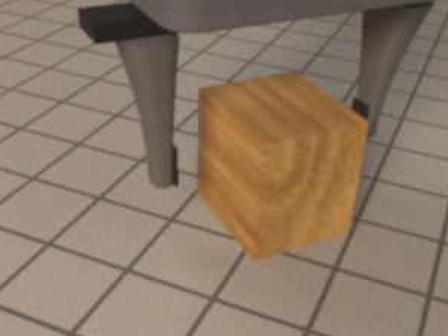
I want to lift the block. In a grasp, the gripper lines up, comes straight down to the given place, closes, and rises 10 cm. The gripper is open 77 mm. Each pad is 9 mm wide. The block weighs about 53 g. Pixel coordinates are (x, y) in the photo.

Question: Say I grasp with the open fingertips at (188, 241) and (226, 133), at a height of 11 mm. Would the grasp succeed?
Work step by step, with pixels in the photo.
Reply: Way in: clear.
The fingers overlap it by 36 mm from their tips.
They meet a corner or a slope.
That's too steep for friction to hold.
Answer: No
